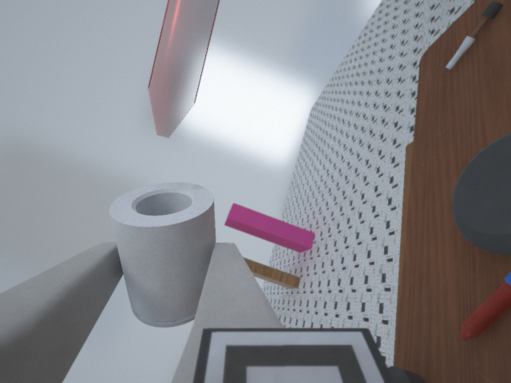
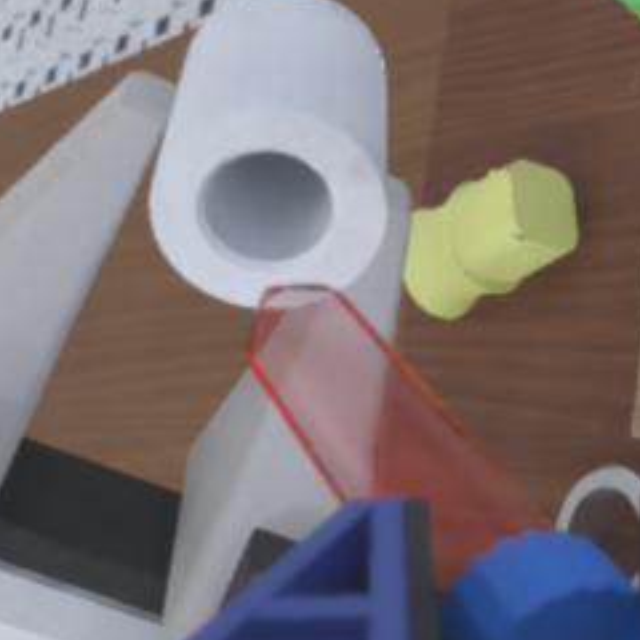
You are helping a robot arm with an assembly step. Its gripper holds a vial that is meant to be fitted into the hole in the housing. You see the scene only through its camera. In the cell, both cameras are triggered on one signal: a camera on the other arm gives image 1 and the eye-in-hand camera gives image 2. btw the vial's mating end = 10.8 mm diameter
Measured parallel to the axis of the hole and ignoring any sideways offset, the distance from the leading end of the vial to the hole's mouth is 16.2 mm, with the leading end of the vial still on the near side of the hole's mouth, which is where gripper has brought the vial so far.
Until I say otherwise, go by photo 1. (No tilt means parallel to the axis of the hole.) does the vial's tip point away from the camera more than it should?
no

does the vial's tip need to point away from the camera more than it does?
yes

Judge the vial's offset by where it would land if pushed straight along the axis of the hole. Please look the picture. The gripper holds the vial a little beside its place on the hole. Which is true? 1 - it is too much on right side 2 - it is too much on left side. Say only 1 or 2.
1

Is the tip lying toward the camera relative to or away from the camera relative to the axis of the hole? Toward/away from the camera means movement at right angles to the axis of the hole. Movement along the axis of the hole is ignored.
away

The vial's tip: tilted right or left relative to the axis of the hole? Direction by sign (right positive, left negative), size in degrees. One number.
-19

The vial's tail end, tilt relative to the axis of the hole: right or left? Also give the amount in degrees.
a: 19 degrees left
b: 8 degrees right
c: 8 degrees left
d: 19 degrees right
d

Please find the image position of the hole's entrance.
(164, 200)

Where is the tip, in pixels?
(162, 136)

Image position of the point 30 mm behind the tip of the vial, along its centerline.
(192, 7)

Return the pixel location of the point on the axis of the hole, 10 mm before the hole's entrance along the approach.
(159, 163)

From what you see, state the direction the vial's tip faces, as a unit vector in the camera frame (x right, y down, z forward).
[-0.25, 0.97, 0.05]

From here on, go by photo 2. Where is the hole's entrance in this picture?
(268, 211)

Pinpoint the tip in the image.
(272, 298)

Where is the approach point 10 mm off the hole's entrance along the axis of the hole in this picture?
(261, 265)

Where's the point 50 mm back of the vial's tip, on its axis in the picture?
(496, 590)

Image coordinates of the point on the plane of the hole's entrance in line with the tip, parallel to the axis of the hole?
(283, 208)

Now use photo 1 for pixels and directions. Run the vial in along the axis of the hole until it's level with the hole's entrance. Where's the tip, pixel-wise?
(170, 198)

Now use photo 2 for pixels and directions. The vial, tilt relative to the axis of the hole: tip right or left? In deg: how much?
left, 19 degrees

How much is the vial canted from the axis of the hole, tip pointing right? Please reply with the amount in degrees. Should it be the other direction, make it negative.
-19

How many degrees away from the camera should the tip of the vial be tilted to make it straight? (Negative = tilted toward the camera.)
-15°

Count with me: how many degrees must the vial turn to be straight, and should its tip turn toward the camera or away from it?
15 degrees, toward the camera.

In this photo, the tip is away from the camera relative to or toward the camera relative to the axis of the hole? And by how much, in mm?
toward, 1 mm
